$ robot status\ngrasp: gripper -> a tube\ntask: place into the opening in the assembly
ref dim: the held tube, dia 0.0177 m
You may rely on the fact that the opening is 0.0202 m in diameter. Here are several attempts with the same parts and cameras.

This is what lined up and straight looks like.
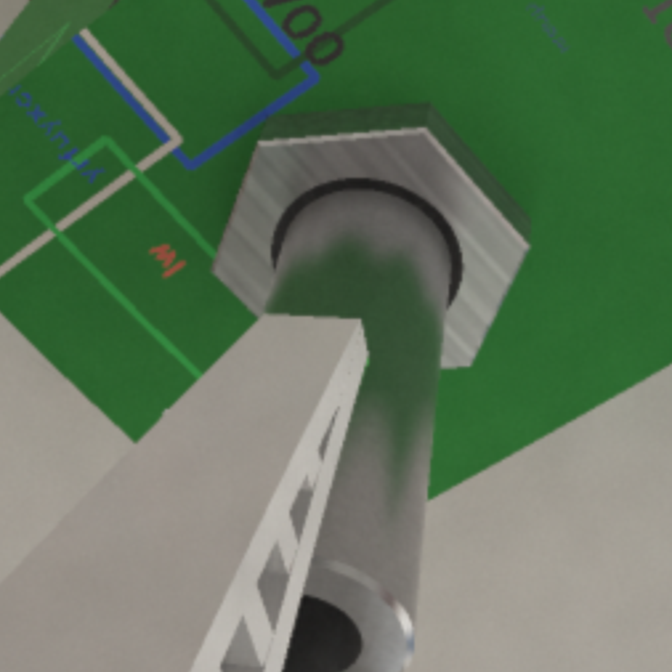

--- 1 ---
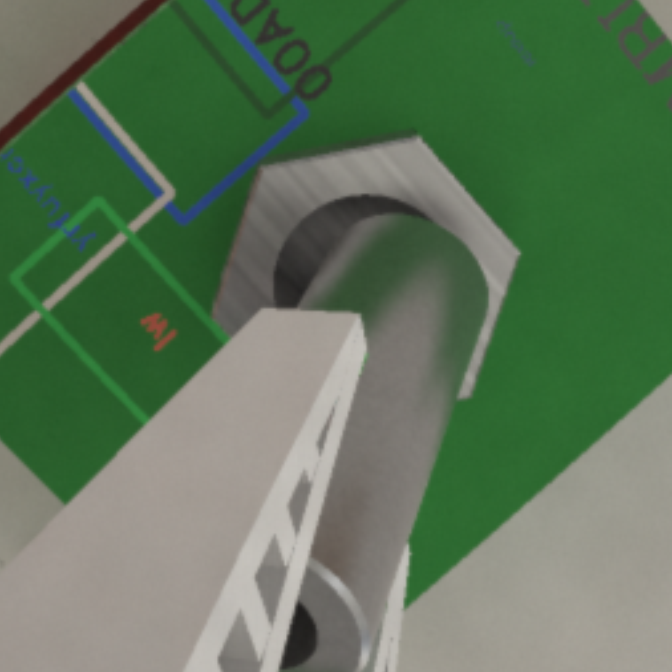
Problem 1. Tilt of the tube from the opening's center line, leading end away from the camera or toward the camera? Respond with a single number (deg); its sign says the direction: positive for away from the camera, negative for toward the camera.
-10

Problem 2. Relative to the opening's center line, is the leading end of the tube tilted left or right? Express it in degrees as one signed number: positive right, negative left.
24

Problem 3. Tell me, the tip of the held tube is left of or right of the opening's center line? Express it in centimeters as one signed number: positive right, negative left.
0.4
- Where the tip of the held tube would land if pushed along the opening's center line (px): (401, 279)
